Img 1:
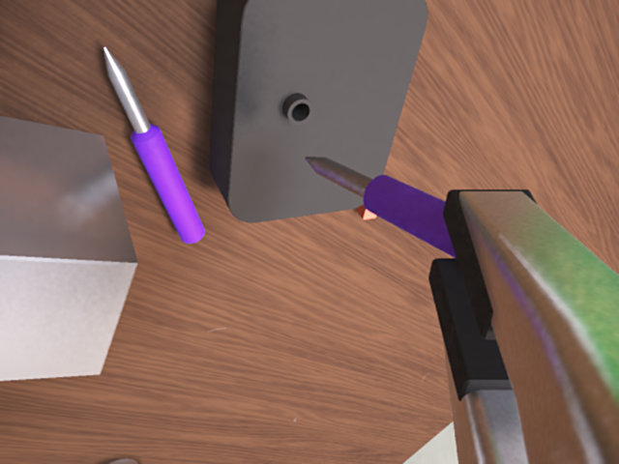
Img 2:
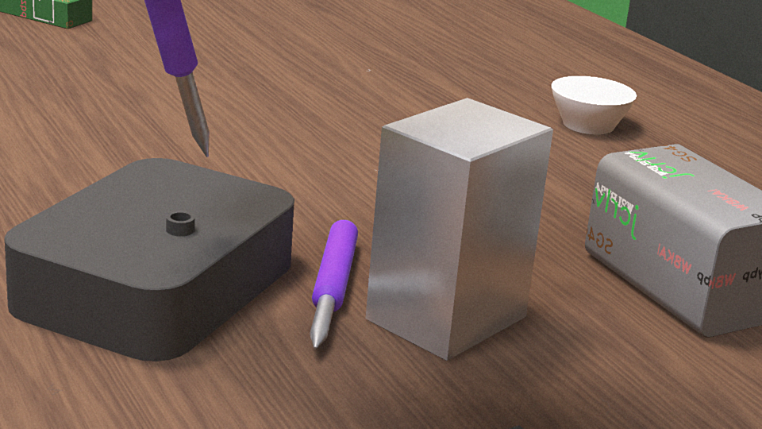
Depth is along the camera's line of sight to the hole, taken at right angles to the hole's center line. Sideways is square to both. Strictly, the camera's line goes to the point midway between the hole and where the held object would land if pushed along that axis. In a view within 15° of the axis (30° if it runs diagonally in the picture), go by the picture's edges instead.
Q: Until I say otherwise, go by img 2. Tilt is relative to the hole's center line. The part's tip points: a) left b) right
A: b
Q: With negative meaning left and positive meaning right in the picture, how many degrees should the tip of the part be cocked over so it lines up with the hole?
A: -15.4°
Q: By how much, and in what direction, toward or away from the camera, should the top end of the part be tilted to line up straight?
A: 5.3° away from the camera
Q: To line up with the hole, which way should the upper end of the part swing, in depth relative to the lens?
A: Away from the lens
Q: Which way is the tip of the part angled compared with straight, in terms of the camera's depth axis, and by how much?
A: Away from the camera, 5.3°
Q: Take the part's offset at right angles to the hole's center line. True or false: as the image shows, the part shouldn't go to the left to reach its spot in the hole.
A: False
